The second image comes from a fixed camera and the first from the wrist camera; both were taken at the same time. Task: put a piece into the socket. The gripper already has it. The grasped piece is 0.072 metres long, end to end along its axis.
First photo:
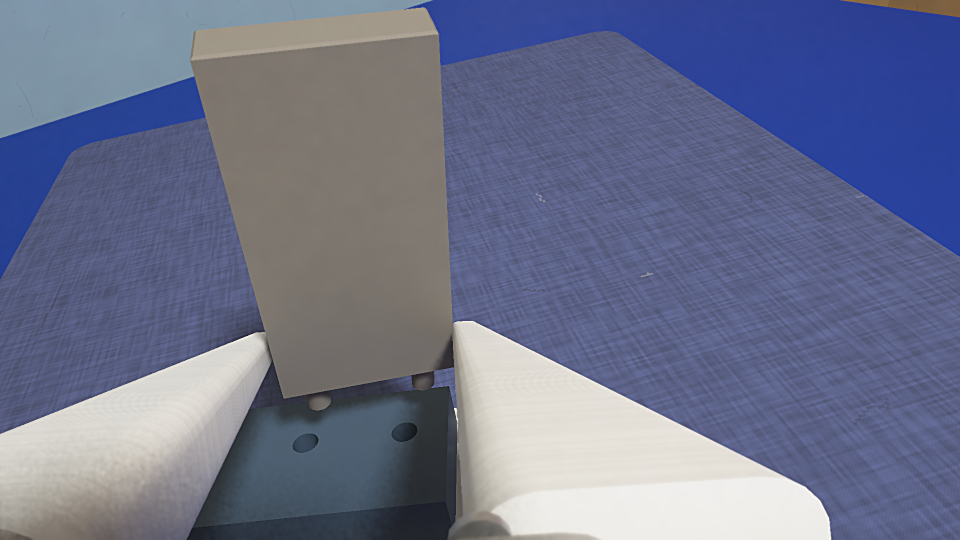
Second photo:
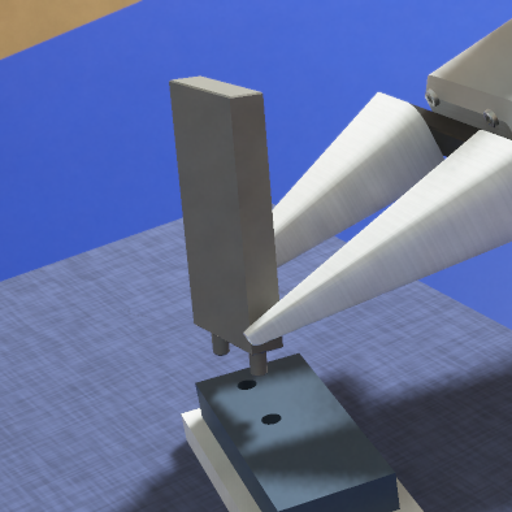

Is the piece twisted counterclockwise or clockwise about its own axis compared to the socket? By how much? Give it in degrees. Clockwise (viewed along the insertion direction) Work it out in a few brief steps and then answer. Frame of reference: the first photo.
Across its lower end, its midline runs from (308, 405) to (434, 381)
Matched to the socket, that would run from (309, 394) to (435, 391)
So it's rolled about 12° counterclockwise
=> counterclockwise, 12°
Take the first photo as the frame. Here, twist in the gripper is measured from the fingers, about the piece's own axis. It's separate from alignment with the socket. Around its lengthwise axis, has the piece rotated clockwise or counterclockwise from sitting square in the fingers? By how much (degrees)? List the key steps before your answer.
Across its lower end, its midline runs from (308, 405) to (434, 381)
Square in the fingers, that would run from (308, 397) to (435, 389)
So it's rolled about 10° counterclockwise
=> counterclockwise, 10°
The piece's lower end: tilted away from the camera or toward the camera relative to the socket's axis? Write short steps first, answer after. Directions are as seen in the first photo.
Lower end at (372, 393)
50 mm back along its center line: (337, 175)
If it were straight, that would be at (302, 160)
The difference has a component of 19.7 px toward the camera
At about 2.67 px/mm, that's 19.7 / 2.67 = 7.4 mm
Its upper end leans asin(7.4 / 50) = 9° that way, so its lower end points away from the camera
=> away
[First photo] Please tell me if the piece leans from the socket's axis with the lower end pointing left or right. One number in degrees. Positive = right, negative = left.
-5
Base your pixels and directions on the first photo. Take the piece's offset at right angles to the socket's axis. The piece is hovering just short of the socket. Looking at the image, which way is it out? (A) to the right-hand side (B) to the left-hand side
A
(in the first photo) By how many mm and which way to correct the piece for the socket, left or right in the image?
5.8 mm left
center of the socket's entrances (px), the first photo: (354, 437)
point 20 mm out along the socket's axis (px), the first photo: (329, 361)
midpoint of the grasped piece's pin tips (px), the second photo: (240, 363)
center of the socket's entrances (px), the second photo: (258, 401)
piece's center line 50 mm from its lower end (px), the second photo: (222, 176)
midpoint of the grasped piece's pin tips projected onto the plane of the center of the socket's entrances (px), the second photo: (245, 394)
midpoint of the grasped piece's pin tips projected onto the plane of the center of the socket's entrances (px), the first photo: (382, 427)
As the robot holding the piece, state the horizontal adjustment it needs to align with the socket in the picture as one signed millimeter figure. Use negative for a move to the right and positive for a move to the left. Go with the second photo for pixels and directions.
-3.0 mm
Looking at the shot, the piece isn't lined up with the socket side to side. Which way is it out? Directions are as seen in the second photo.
Left
